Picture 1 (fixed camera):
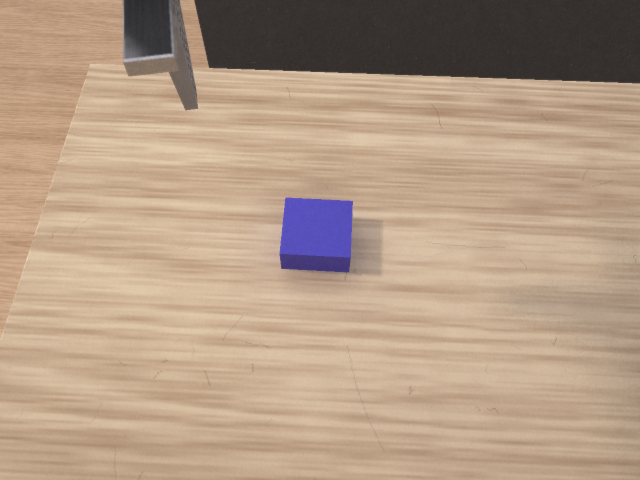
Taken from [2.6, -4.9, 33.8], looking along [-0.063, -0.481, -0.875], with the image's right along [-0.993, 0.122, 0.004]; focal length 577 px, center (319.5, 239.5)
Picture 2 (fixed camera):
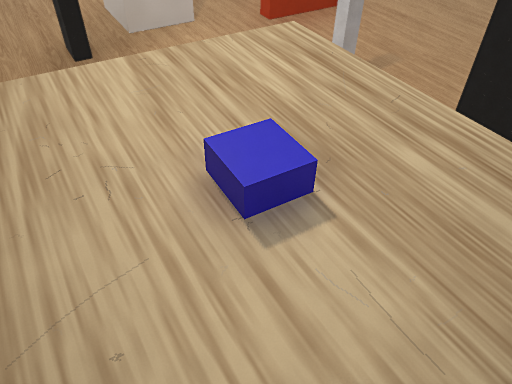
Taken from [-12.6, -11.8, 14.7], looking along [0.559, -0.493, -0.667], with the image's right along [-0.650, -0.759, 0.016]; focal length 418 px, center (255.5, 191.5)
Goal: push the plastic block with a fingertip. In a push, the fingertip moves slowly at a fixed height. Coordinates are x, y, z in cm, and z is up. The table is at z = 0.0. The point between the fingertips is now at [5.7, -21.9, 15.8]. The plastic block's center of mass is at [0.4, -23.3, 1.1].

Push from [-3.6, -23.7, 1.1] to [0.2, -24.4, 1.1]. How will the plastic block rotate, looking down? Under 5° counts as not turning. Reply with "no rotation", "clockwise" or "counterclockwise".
counterclockwise
